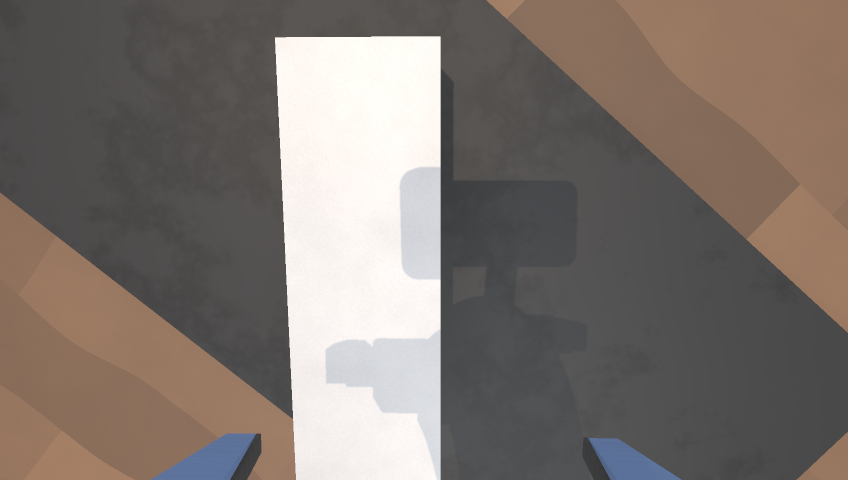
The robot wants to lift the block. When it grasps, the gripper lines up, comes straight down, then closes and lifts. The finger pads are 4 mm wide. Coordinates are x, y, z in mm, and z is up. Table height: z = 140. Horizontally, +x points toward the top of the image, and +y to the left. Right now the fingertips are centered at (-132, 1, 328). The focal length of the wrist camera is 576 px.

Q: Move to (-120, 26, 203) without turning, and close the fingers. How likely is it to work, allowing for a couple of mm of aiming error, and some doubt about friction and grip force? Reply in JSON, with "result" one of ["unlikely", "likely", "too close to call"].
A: {"result": "likely"}

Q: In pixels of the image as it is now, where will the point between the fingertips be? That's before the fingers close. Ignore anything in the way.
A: (366, 262)
